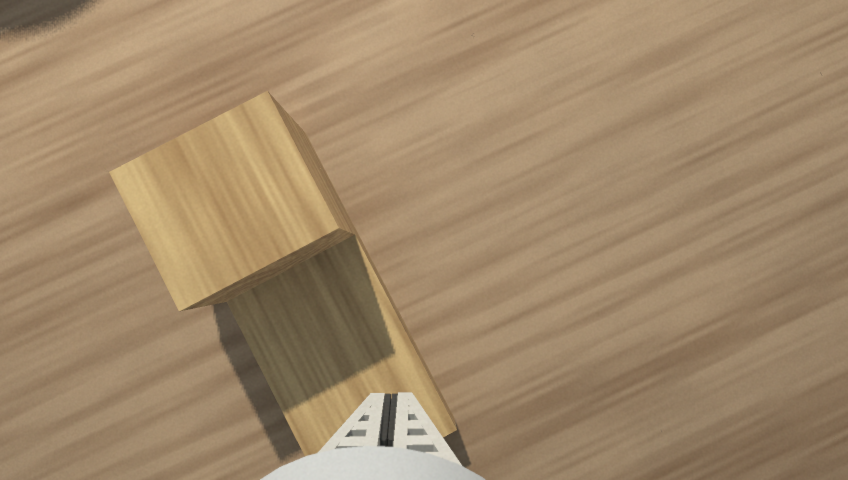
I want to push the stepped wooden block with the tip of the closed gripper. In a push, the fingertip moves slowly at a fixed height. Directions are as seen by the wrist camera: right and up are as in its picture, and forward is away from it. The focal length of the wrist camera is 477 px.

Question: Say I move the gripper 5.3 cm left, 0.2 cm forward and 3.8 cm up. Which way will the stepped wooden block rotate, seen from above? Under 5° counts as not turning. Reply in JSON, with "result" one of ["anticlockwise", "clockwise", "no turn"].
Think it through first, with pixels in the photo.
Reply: The push goes from (391, 398) to (218, 273).
In the photo, it goes mostly left.
The center of mass is at (283, 261). Projected to the push's height, it's at (268, 261).
The push's line passes below the center of mass.
Pushing left, below the center of mass, turns it clockwise.
Answer: {"result": "clockwise"}

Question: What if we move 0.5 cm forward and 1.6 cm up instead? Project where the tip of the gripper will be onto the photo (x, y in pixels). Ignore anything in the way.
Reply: (392, 342)

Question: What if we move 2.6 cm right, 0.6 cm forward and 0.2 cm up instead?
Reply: (474, 386)

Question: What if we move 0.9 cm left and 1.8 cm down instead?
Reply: (361, 456)

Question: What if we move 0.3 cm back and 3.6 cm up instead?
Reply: (390, 279)

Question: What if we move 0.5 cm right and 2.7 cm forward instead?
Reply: (409, 373)

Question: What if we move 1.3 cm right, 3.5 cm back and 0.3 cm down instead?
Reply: (436, 460)

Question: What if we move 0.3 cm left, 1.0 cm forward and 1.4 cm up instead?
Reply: (385, 343)
